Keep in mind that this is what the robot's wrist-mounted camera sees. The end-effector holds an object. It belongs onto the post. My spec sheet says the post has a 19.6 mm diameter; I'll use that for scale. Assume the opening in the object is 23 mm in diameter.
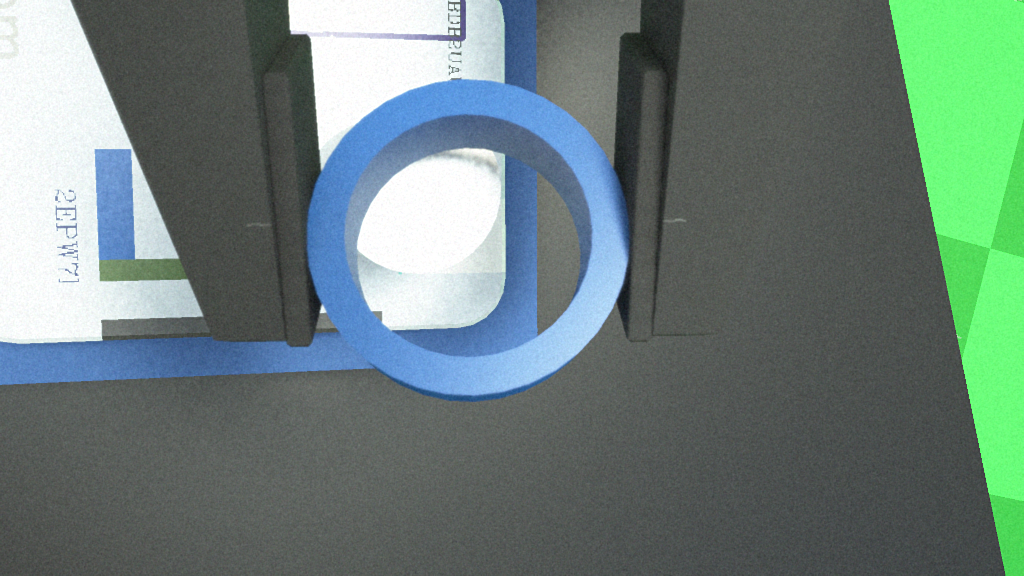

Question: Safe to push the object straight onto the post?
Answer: No. Tilt the object's back end 12 deg right and 14 deg down in the image, pivoting on its leading end. Shift the object 3.0 mm left and 7.1 mm up in the image. Then guide it straight on.
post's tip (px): (417, 187)
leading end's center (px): (469, 256)
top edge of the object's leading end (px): (468, 116)
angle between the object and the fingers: 55 deg
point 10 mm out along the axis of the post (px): (433, 187)

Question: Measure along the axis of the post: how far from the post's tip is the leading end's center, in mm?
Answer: Unclear when looking along the axis: roughly 6 to 19 mm. A side view would help.
